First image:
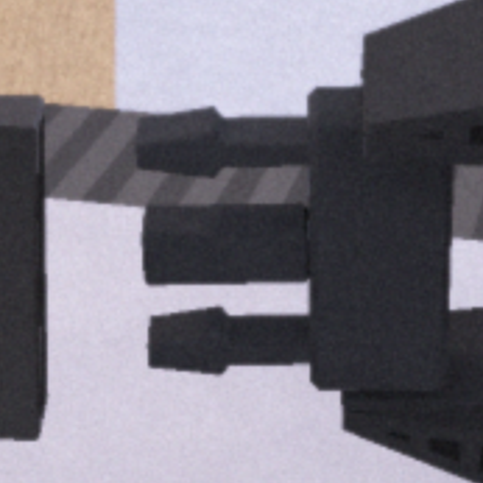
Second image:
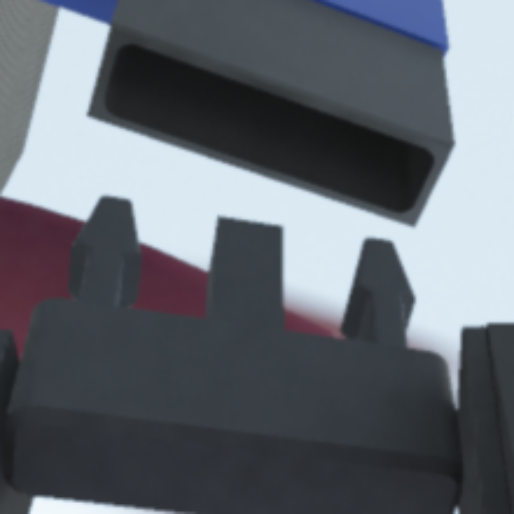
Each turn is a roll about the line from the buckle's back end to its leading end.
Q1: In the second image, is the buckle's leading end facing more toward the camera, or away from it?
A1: away

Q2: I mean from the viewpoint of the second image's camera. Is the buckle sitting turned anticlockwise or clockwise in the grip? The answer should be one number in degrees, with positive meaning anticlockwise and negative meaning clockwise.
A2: -13
